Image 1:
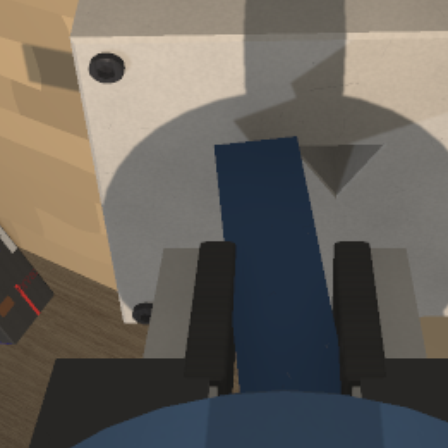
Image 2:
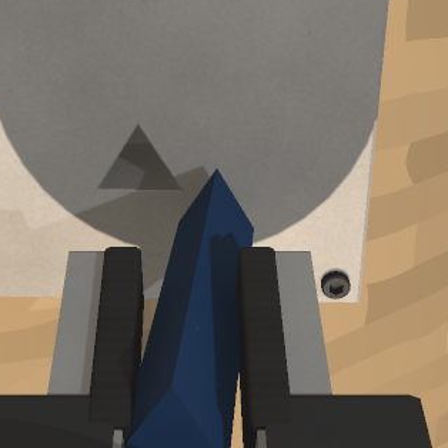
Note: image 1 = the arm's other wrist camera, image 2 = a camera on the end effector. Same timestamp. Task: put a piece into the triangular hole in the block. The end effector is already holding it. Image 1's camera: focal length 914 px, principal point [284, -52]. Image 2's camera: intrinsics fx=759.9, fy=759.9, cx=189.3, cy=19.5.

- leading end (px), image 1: [256, 156]
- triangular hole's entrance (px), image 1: [338, 163]
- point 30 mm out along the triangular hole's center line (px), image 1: [352, 316]
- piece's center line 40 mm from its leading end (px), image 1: [289, 379]
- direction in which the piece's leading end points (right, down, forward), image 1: [-0.14, -0.60, 0.79]
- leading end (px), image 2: [216, 206]
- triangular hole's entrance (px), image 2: [138, 169]
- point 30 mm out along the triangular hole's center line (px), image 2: [121, 273]
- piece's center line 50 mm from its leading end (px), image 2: [173, 430]
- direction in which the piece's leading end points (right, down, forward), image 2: [0.14, -0.34, 0.93]
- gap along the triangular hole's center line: 3.0 mm
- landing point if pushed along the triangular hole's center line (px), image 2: [216, 197]
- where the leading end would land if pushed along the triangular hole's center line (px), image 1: [256, 143]
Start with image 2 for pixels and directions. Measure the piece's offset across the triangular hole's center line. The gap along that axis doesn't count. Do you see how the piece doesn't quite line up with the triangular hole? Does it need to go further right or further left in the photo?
It needs to go further left.
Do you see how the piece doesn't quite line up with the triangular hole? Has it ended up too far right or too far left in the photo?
It's ended up too far right.
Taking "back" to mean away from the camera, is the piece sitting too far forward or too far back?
too far back
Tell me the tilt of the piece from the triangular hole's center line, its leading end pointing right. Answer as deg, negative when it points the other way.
7
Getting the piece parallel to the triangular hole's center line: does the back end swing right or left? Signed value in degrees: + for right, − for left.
7
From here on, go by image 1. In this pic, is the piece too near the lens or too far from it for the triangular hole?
Too near
